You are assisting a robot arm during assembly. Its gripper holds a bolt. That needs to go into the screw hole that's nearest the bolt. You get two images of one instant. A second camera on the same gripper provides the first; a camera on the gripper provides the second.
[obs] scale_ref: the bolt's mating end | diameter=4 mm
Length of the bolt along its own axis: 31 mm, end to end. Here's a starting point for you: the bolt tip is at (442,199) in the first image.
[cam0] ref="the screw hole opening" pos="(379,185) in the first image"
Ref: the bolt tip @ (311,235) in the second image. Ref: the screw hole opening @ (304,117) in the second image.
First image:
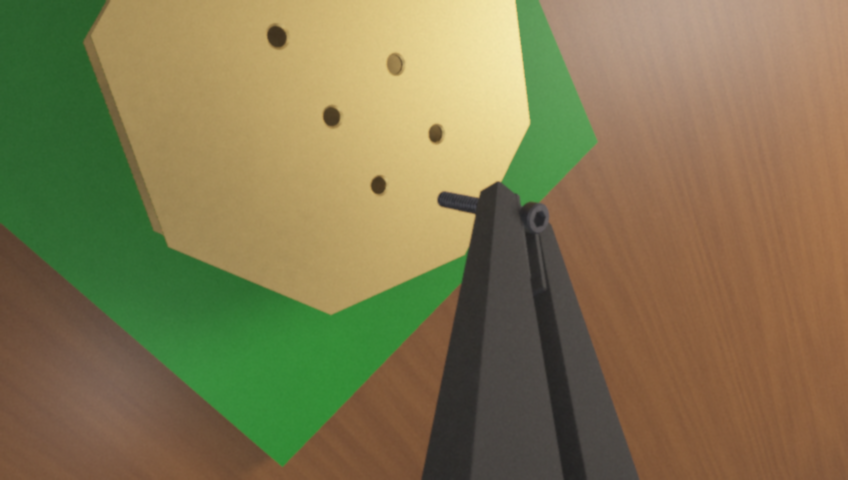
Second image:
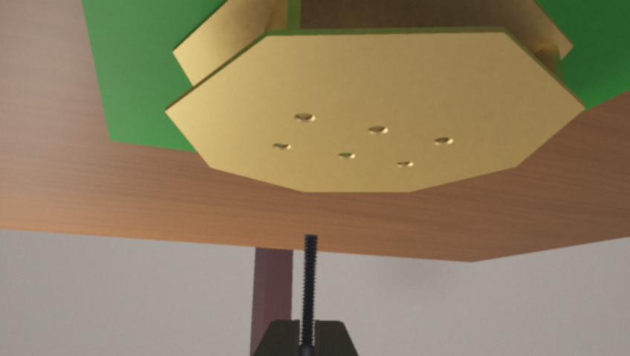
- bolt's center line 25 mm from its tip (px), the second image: (307,333)
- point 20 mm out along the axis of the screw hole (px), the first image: (416,195)
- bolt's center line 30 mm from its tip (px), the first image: (535,218)
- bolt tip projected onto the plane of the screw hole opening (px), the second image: (312,118)
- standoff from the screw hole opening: 35 mm
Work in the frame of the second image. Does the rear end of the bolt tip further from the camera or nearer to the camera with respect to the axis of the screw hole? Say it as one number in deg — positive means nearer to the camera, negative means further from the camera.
-2
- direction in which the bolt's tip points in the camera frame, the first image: [-0.58, -0.18, 0.79]
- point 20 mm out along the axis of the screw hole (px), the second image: (302,182)
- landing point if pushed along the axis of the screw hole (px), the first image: (373,180)
